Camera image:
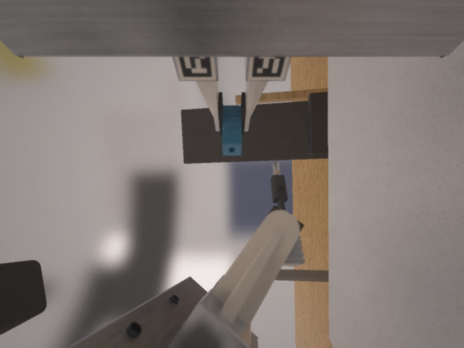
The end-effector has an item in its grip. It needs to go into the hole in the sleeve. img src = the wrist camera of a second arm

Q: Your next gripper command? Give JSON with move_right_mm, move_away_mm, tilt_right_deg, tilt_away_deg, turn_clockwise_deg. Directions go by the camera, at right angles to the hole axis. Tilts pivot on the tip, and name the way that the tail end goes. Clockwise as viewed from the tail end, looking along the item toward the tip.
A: {"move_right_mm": -23.2, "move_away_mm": 0.1, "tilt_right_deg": -1, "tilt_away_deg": 8, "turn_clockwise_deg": -2}

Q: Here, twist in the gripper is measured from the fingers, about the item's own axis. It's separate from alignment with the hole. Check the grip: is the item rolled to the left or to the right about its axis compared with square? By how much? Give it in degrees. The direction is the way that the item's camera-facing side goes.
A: Hard to tell from this view: somewhere between 13° left and 36° right. I'd look again from closer, or from another side.

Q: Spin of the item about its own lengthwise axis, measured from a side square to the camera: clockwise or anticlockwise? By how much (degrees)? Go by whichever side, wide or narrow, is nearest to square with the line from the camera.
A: Unclear from this view: somewhere between 34° clockwise and 15° anticlockwise. I'd look again from closer, or from another side.
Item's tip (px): (275,163)
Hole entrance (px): (232,150)
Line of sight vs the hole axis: 61°
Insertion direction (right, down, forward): [0.00, -0.93, 0.38]
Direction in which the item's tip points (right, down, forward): [0.00, -0.87, 0.50]

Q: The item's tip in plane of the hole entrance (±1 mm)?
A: No
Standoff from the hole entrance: 10 mm
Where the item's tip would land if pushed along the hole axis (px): (274,147)
